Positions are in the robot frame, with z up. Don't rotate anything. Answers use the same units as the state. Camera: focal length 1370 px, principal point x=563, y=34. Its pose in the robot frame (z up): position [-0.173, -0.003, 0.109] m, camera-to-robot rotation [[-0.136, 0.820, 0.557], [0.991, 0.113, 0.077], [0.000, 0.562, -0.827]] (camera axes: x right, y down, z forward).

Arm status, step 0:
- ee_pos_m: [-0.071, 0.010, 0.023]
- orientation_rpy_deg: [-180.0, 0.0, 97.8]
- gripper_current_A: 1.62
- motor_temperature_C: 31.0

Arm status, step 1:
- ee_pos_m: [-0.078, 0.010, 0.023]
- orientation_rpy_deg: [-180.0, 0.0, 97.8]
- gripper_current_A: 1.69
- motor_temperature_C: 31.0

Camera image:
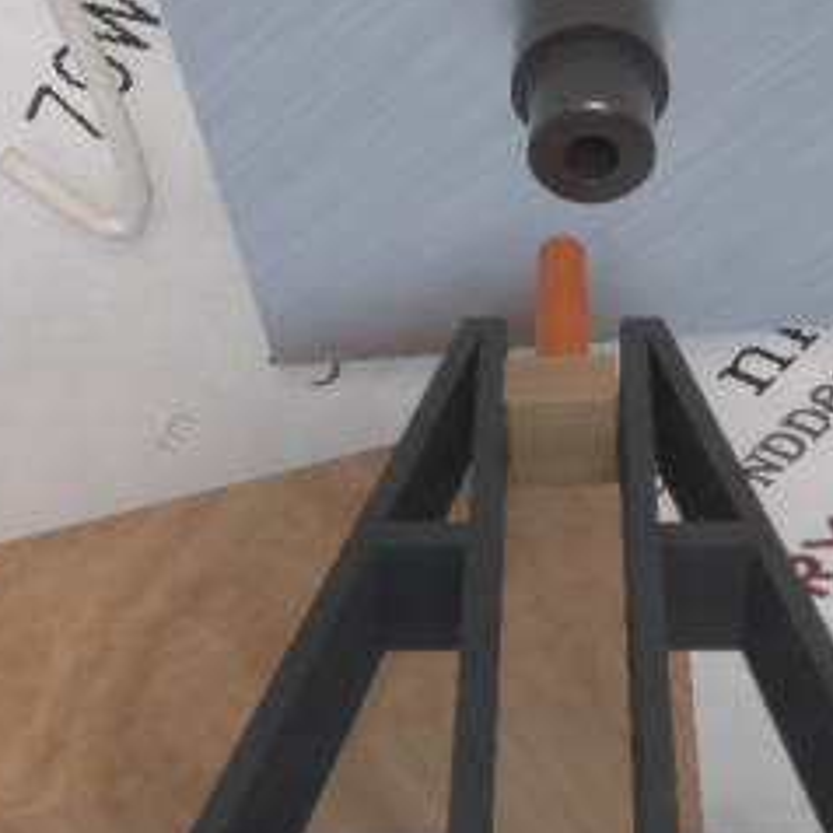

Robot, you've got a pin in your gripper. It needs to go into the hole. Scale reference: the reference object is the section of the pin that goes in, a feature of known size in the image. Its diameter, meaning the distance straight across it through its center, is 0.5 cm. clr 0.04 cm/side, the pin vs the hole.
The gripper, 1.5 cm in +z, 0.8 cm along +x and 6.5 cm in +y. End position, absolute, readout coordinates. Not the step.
[-0.070, 0.075, 0.038]

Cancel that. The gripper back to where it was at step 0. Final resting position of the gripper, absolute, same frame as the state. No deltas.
[-0.071, 0.010, 0.023]

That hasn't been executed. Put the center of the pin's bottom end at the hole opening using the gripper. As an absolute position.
[-0.090, 0.012, 0.021]
